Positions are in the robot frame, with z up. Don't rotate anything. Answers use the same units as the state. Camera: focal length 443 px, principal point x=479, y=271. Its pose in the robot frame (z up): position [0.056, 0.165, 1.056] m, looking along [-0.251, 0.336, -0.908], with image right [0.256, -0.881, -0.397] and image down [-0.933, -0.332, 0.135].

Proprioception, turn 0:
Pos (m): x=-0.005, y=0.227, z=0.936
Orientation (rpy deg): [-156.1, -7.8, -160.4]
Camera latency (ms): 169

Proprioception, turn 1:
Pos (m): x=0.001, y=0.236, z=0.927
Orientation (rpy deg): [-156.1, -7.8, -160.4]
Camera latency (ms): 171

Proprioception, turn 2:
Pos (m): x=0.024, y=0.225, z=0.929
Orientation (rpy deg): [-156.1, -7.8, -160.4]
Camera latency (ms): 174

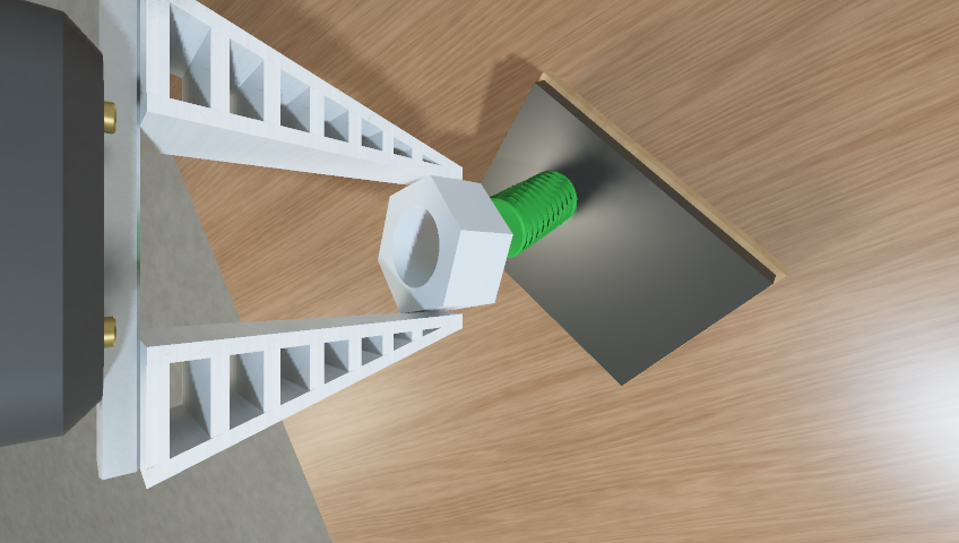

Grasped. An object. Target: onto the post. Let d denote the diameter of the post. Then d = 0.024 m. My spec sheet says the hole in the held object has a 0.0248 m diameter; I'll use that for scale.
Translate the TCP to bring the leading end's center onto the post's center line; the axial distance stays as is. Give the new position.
x=0.024, y=0.225, z=0.929
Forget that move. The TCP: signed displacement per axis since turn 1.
x=0.023, y=-0.011, z=0.002
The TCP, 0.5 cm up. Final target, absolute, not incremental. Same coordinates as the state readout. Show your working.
Now at x=0.024, y=0.225, z=0.929
Move by x=0.000, y=0.000, z=0.005
x: 0.024 + 0.000 = 0.024
y: 0.225 + 0.000 = 0.225
z: 0.929 + 0.005 = 0.934
Answer: x=0.024, y=0.225, z=0.934
